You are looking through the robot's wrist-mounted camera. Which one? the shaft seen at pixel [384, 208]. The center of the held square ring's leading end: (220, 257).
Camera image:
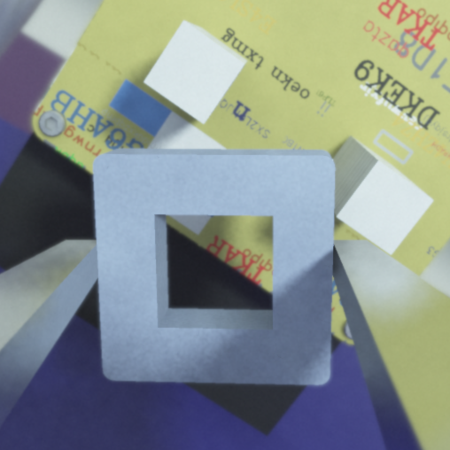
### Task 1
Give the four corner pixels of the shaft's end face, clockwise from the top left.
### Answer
(378, 160), (433, 200), (391, 254), (336, 216)

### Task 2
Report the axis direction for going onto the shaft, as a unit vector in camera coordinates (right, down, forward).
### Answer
[0.00, -0.25, 0.97]

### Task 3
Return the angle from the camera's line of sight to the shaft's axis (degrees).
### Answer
16.0 degrees

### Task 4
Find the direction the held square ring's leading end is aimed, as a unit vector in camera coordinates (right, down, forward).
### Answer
[0.05, -0.21, 0.98]

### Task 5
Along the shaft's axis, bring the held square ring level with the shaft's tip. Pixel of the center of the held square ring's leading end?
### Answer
(221, 251)

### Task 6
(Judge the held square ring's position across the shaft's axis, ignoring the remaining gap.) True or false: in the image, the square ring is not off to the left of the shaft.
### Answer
False

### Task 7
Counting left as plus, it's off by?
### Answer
31.9 mm

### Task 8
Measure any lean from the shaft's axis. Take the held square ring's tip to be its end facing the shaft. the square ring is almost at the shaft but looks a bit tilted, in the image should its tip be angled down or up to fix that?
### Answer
its tip should be angled up.

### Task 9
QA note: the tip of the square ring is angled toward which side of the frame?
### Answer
Right

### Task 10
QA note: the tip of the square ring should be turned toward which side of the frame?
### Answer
Left

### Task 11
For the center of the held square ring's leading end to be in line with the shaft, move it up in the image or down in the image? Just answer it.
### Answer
Up

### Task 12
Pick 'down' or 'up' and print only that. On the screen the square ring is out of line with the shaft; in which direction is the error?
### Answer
down

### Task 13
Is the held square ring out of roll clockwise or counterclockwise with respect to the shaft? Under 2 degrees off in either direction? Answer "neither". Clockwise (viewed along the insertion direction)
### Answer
Counterclockwise

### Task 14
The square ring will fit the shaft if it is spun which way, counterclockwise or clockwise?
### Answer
clockwise

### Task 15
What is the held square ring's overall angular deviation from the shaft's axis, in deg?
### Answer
3.8 degrees
